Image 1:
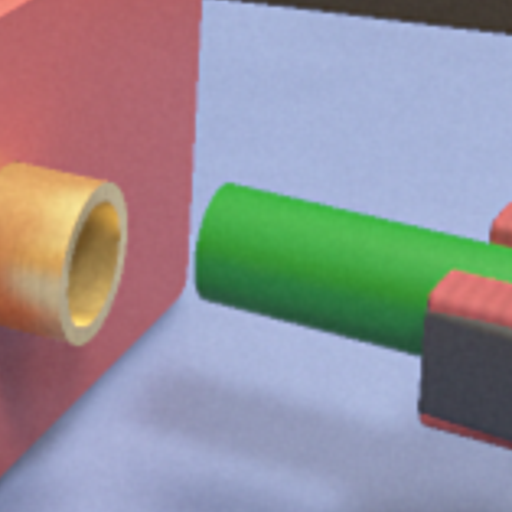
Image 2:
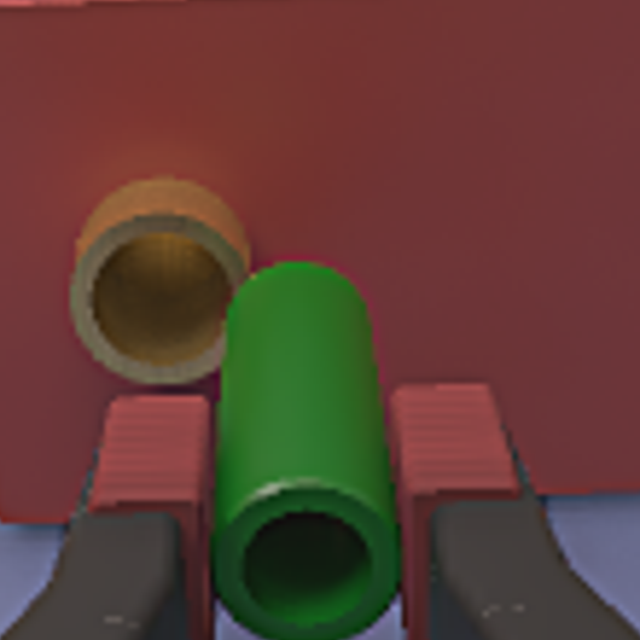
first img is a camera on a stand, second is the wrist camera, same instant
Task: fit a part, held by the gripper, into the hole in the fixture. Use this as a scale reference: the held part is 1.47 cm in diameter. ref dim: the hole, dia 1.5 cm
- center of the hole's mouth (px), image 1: [94, 263]
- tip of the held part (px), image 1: [218, 241]
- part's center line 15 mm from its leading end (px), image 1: [333, 270]
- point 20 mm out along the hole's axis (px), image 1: [252, 300]
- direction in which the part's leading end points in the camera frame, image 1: [-0.88, -0.13, 0.46]
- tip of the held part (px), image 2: [297, 331]
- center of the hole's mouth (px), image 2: [162, 300]
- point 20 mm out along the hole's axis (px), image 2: [158, 375]
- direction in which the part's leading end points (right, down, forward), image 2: [0.02, -0.41, 0.91]
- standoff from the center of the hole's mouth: 0.0104 m
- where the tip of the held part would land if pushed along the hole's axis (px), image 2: [292, 294]
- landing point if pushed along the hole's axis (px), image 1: [140, 223]
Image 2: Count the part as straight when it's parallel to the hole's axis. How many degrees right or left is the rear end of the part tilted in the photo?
2° left.
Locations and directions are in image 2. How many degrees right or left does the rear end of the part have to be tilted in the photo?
2° right.
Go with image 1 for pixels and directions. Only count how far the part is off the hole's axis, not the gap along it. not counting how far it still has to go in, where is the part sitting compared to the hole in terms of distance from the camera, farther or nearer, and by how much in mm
farther, 12.5 mm
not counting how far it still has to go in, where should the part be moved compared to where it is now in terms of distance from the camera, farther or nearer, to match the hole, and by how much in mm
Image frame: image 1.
nearer, 12.5 mm
